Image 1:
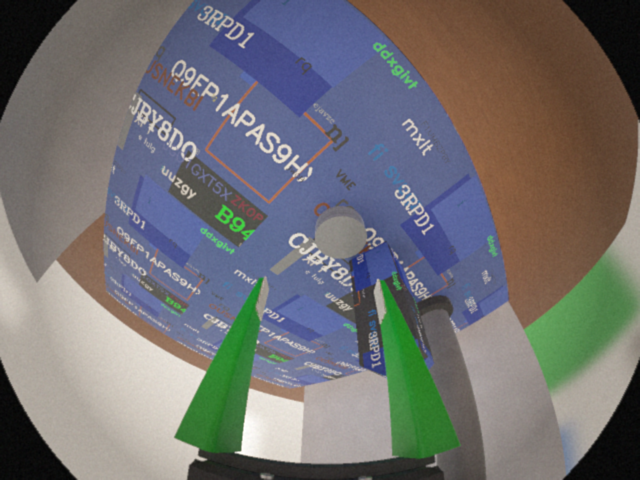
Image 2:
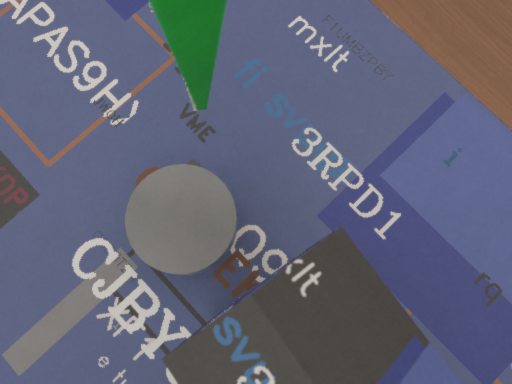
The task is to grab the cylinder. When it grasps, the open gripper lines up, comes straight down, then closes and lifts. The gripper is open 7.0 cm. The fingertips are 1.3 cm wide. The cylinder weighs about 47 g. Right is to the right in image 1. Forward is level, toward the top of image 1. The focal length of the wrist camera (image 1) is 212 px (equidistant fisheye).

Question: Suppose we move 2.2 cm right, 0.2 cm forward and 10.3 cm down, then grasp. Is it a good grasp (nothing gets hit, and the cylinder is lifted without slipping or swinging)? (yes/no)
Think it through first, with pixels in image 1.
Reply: Open fingertips: (310, 206) and (377, 208)
Their height above the table: 0.9 cm
Way in: clear.
The fingers overlap it by 1.3 cm from their tips.
They only catch its edge, so the first finger pushes it aside.
Answer: no
